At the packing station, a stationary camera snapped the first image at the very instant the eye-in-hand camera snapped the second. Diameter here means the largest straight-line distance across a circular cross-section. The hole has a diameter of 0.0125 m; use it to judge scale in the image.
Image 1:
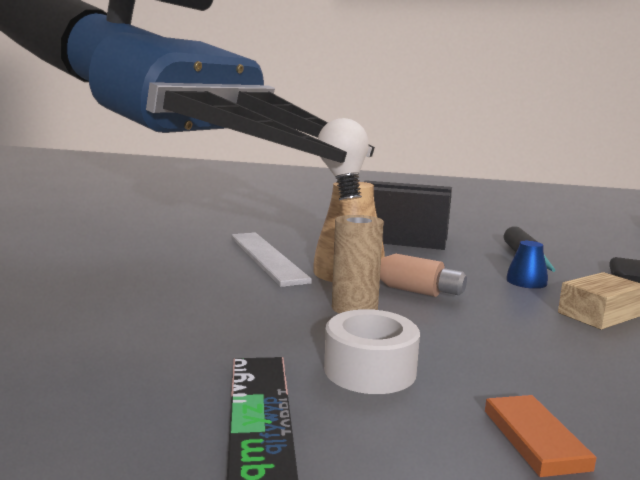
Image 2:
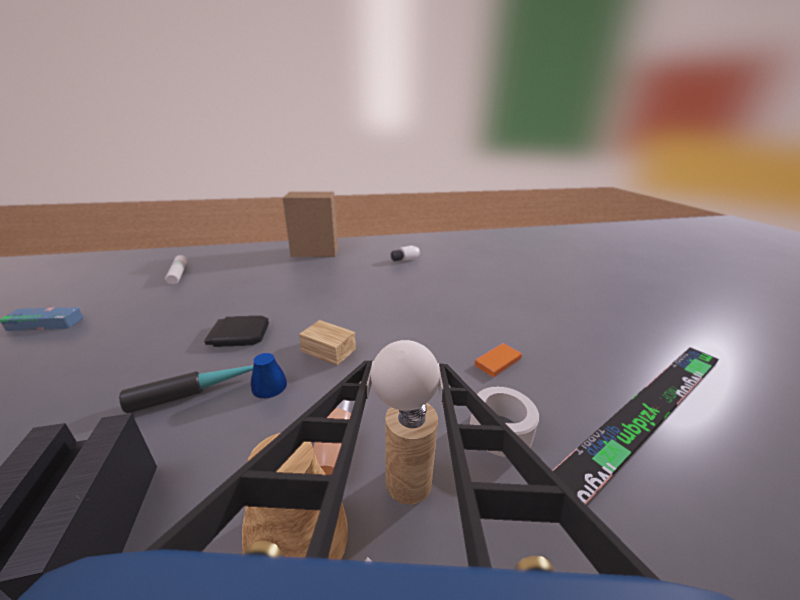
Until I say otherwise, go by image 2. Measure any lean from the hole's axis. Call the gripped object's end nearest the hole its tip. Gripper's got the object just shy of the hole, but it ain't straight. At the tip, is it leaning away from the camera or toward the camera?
Away
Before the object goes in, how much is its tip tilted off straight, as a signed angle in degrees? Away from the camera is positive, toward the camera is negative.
+17.0°
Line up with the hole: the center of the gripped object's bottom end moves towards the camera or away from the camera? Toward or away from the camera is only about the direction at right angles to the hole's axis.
away
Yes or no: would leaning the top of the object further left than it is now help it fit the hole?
no
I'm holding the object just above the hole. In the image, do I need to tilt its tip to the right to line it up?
No
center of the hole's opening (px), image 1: (359, 220)
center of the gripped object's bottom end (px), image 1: (350, 199)
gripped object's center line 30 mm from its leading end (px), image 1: (341, 138)
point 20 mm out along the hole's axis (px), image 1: (361, 179)
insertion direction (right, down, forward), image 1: [-0.03, 0.96, 0.26]
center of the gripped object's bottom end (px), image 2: (413, 410)
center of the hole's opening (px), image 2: (411, 417)
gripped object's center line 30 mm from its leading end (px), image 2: (404, 370)
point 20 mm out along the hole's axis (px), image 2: (413, 383)
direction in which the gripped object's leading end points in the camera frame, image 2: [0.14, 0.70, 0.70]
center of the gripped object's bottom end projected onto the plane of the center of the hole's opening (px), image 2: (412, 426)
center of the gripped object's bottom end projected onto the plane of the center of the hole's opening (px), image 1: (349, 218)
